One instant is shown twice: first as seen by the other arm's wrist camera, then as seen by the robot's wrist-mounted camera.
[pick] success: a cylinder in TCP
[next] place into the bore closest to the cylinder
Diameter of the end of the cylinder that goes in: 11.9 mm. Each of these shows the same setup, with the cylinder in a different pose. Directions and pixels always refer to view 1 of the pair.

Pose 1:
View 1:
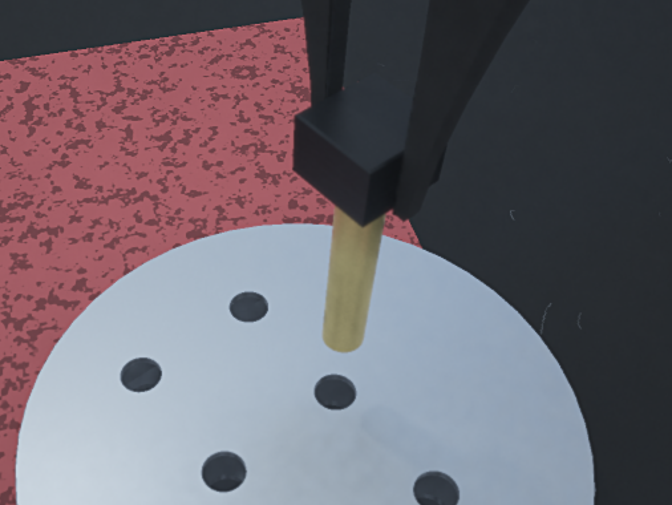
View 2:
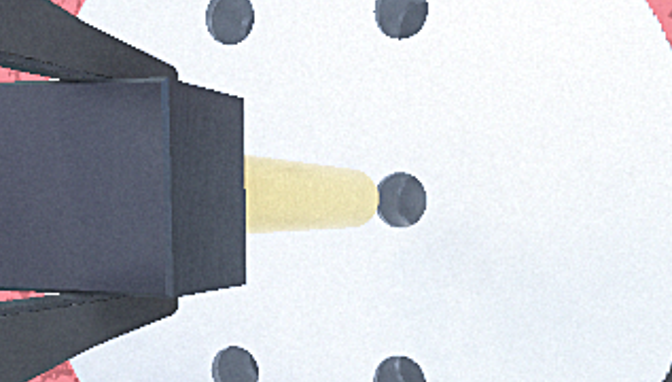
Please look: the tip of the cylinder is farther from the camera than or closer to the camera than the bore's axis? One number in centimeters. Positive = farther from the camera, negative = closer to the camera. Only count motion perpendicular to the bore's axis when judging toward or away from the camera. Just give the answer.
0.00
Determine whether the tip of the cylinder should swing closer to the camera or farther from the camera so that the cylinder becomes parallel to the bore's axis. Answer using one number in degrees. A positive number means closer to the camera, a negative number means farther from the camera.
0
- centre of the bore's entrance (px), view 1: (335, 391)
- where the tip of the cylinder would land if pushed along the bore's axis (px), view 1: (335, 391)
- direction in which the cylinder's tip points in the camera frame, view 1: [0.00, 0.56, 0.83]
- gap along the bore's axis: 2.81 cm

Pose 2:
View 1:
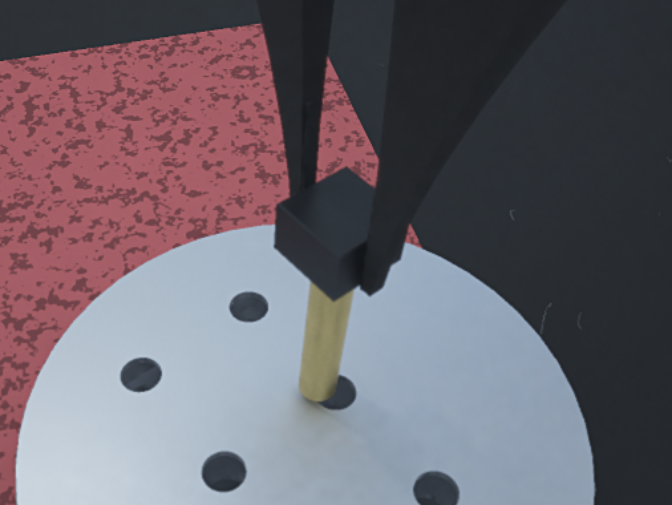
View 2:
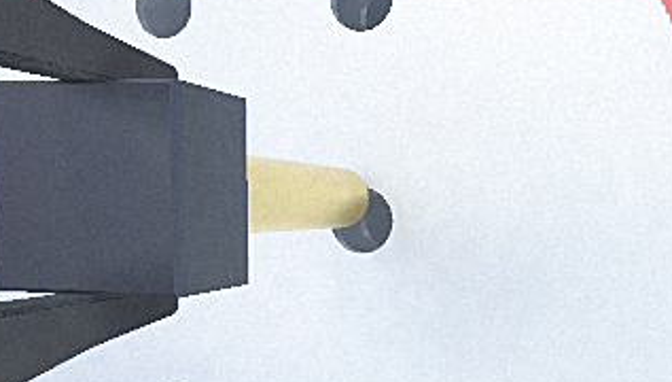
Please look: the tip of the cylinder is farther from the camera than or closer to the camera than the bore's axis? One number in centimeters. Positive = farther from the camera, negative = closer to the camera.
0.03
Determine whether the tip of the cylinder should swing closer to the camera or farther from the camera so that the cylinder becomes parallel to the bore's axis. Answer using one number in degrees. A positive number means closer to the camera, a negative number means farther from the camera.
-2
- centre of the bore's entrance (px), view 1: (335, 391)
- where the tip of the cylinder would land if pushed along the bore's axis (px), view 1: (316, 388)
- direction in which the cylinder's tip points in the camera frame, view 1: [-0.03, 0.58, 0.81]
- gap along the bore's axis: 0.03 cm

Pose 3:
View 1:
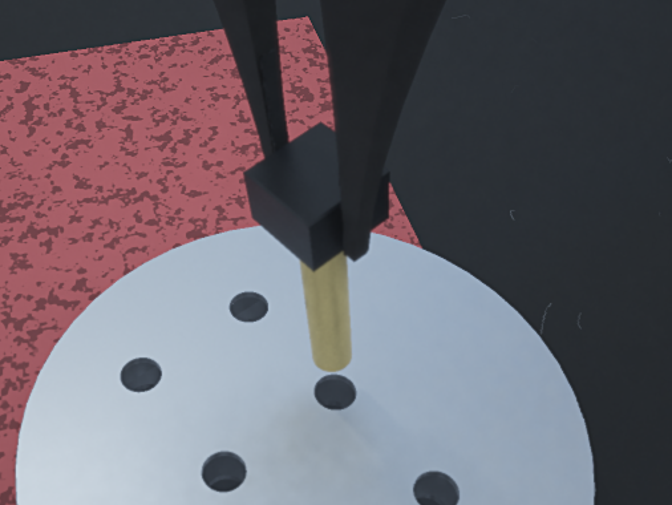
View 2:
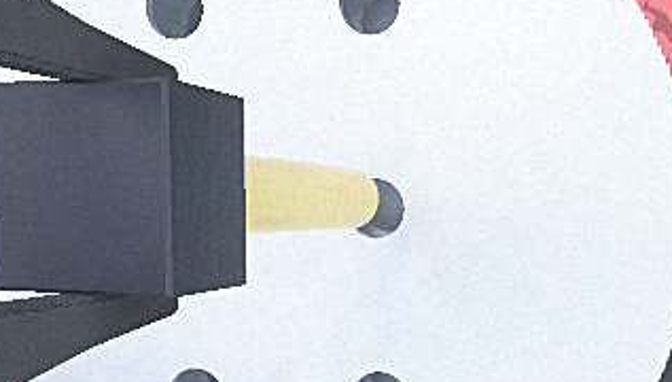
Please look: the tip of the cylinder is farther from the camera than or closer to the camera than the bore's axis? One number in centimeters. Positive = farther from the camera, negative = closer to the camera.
0.16
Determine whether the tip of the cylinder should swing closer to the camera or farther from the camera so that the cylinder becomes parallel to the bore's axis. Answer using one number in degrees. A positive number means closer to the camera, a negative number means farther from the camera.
3
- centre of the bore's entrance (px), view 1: (335, 391)
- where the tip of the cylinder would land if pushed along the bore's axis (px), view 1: (328, 386)
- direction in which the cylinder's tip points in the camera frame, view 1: [0.12, 0.53, 0.84]
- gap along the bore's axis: 1.58 cm

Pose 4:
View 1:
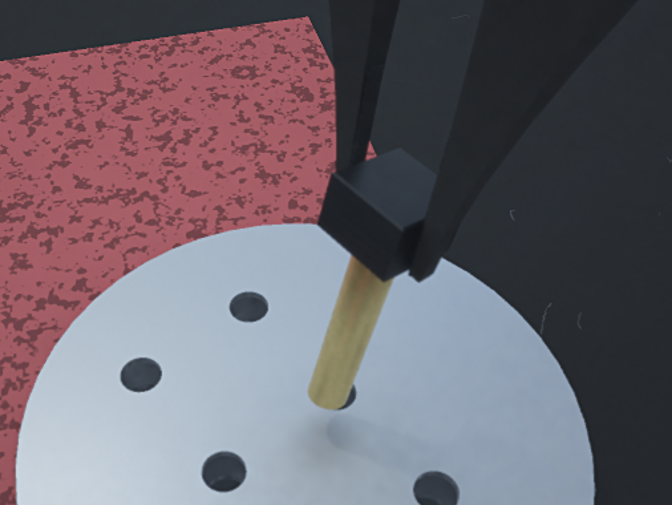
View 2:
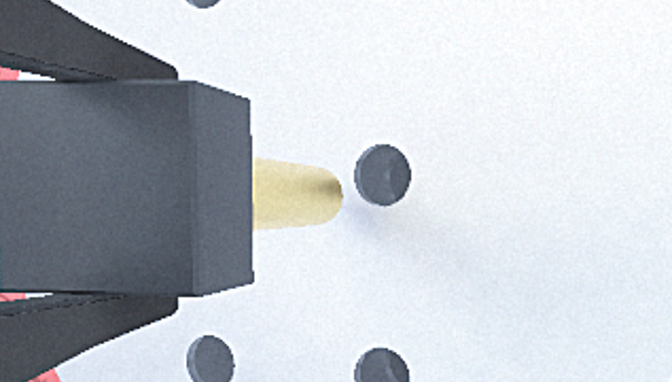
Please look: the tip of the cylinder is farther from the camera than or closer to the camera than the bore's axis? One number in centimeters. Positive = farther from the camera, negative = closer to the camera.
-0.98
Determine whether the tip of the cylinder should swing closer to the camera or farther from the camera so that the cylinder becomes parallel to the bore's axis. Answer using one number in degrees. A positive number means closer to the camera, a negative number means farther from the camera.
-9
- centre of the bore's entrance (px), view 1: (335, 391)
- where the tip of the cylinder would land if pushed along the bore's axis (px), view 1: (323, 417)
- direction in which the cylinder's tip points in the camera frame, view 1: [-0.16, 0.65, 0.74]
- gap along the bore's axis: 1.18 cm
